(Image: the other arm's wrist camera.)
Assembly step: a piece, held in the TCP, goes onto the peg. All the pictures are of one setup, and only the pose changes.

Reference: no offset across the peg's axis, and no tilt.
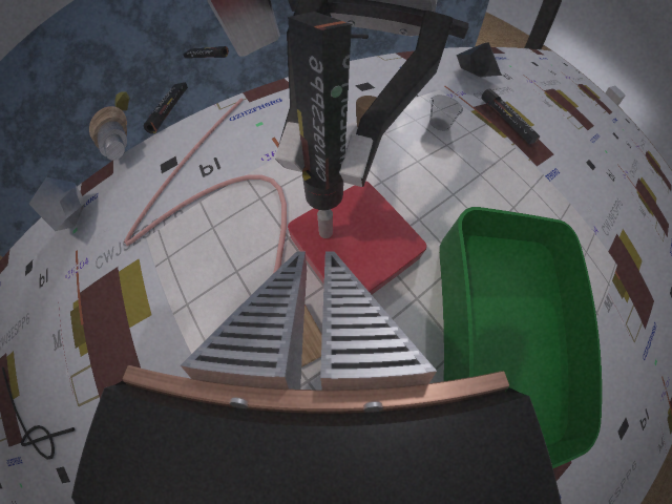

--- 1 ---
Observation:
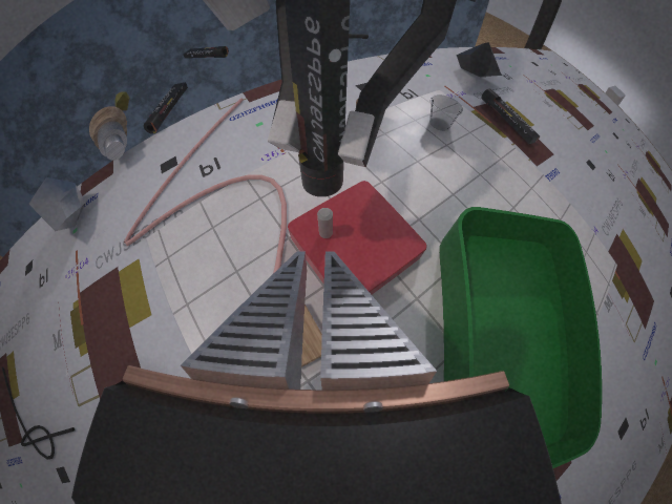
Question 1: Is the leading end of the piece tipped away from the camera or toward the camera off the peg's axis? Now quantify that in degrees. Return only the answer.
Toward, 1.4 deg
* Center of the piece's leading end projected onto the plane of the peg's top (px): [324, 214]
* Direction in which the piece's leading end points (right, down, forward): [-0.01, 0.46, 0.89]

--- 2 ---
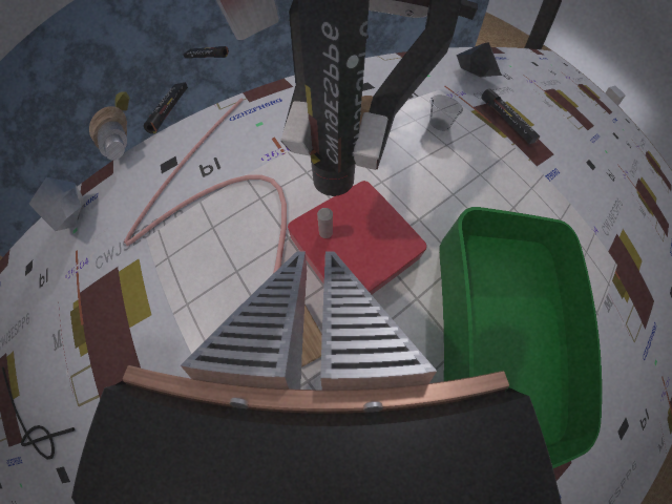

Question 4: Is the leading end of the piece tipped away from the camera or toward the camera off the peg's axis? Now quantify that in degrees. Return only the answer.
Away, 2.0 deg
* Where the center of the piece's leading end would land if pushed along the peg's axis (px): [333, 212]
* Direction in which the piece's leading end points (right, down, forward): [-0.01, 0.40, 0.91]

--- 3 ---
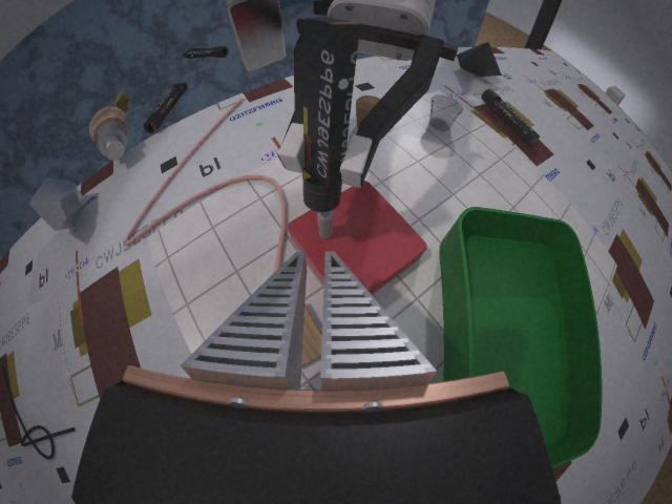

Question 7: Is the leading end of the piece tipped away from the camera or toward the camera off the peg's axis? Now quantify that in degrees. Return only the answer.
Toward, 9.3 deg
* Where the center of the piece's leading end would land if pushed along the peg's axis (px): [322, 212]
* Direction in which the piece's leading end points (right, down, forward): [-0.07, 0.58, 0.81]

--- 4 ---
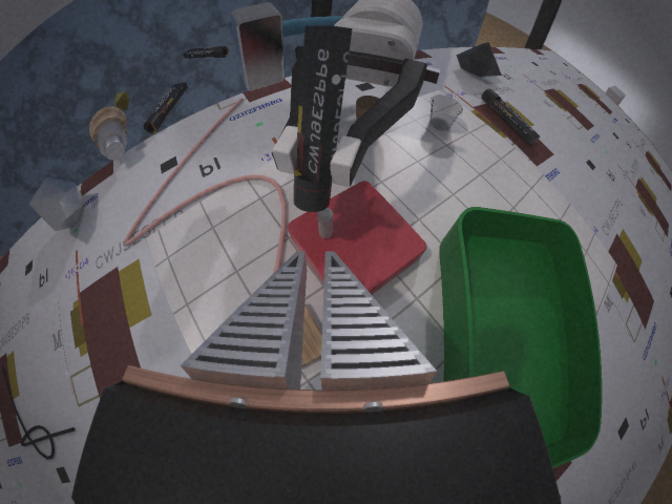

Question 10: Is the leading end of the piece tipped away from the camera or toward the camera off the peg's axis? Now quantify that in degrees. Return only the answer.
Toward, 20.3 deg
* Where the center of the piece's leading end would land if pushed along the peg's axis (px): [312, 212]
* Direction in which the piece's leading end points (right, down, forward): [-0.12, 0.73, 0.68]

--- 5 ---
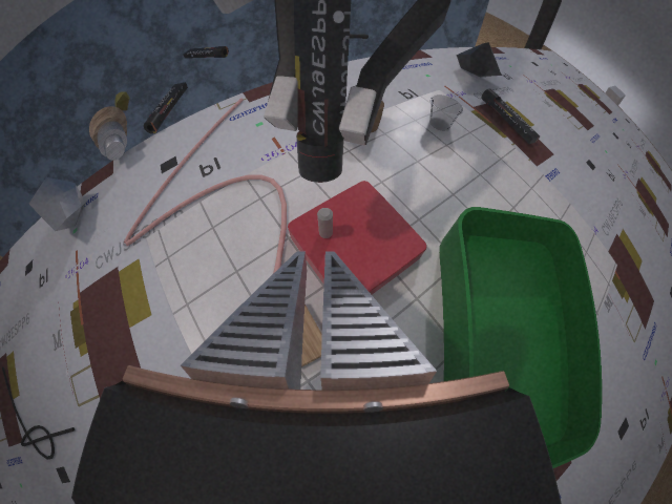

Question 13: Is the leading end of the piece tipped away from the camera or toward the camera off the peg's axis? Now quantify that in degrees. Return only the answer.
Toward, 13.9 deg
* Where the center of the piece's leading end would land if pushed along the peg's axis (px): [323, 215]
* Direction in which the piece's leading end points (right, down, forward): [-0.03, 0.64, 0.77]

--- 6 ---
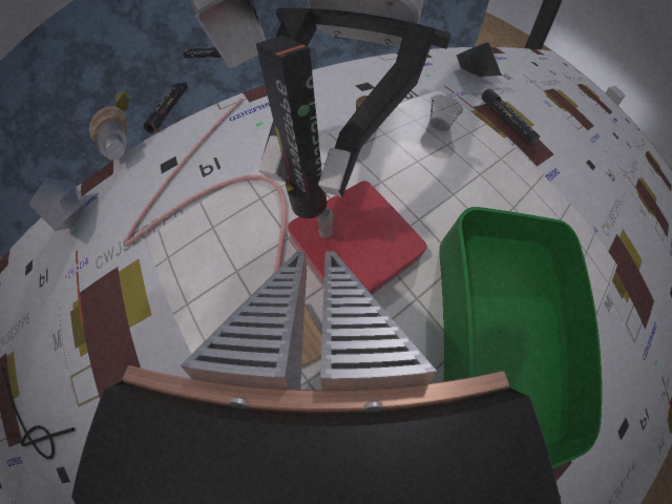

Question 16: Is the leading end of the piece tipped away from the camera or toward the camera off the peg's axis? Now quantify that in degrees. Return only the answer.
Toward, 0.8 deg
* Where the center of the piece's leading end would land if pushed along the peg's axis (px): [310, 211]
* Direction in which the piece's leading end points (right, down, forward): [0.02, 0.45, 0.89]

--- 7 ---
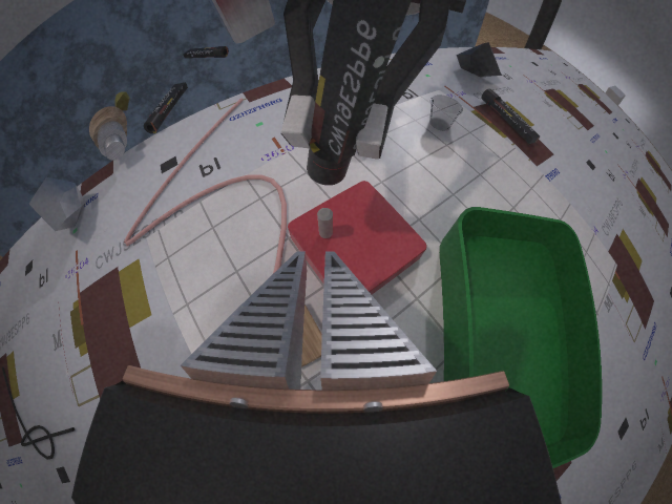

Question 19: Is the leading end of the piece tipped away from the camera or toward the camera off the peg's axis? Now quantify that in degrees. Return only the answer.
Away, 5.1 deg
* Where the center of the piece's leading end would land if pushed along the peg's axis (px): [327, 204]
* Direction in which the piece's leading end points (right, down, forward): [-0.17, 0.36, 0.92]
